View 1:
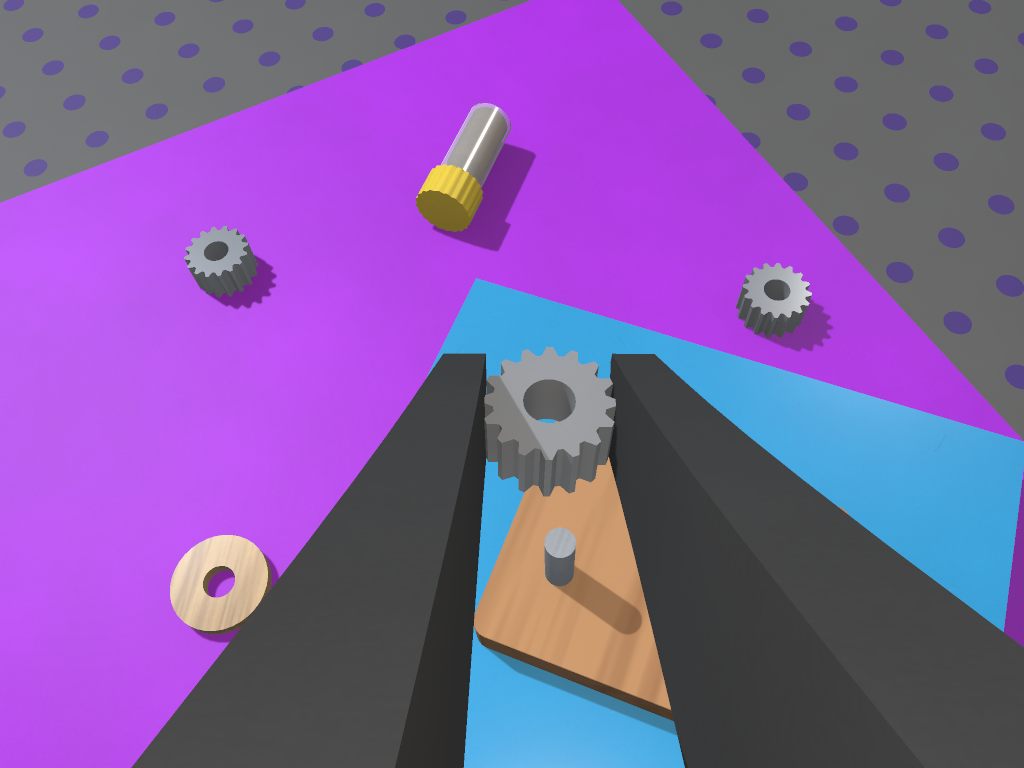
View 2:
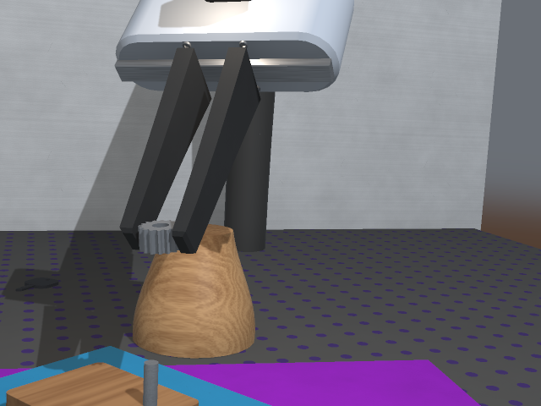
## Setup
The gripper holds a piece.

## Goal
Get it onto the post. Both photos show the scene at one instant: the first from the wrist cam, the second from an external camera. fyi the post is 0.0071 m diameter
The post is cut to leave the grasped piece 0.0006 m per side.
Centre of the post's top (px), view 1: (560, 542)
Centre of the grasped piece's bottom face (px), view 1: (547, 439)
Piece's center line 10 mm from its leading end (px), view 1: (549, 406)
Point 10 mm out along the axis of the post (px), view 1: (560, 527)
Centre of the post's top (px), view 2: (151, 362)
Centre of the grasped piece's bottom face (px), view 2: (161, 248)
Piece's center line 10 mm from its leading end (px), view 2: (160, 228)
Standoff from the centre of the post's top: 57.4 mm
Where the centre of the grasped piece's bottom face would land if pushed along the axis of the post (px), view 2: (158, 362)
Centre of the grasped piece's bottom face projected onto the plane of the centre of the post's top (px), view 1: (548, 551)
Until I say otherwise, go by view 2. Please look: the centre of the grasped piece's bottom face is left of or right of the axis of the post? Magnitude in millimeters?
3.3 mm right
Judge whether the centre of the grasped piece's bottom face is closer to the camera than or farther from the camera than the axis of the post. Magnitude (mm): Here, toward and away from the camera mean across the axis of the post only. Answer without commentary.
0.6 mm farther
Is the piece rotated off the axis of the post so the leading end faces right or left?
Right
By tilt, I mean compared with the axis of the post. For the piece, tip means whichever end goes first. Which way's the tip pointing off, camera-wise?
Away from the camera.
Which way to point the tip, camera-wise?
Toward the camera.
